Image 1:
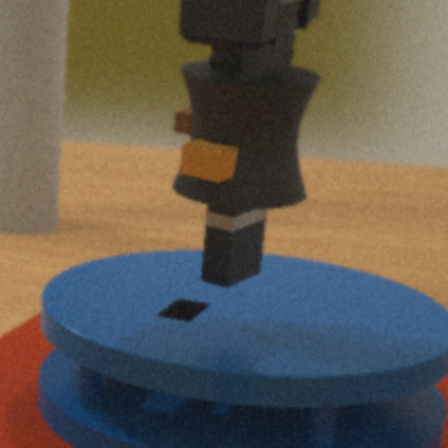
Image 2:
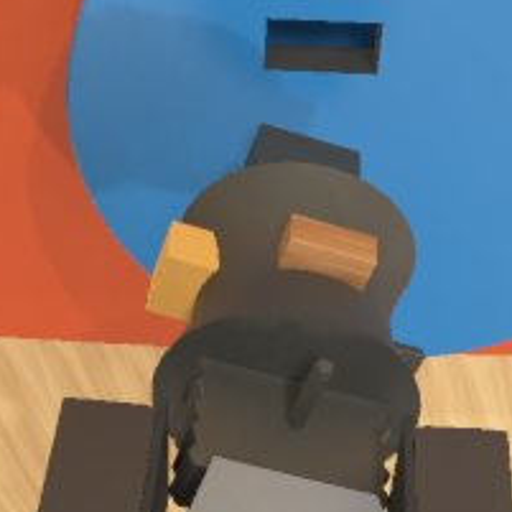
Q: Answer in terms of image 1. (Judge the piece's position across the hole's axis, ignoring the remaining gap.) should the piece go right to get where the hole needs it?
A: no

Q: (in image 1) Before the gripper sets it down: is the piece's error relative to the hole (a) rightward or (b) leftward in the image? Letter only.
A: a

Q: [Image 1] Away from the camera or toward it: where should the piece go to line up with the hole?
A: Away from it

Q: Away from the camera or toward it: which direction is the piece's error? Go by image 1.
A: Toward the camera.

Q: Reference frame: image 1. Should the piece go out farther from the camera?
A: Yes

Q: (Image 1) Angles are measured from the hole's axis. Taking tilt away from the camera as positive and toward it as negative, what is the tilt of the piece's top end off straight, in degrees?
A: -4°

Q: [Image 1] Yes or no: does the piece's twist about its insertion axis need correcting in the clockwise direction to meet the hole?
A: No

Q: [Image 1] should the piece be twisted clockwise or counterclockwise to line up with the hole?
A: counterclockwise

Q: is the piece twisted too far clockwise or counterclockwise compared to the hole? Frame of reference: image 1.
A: clockwise
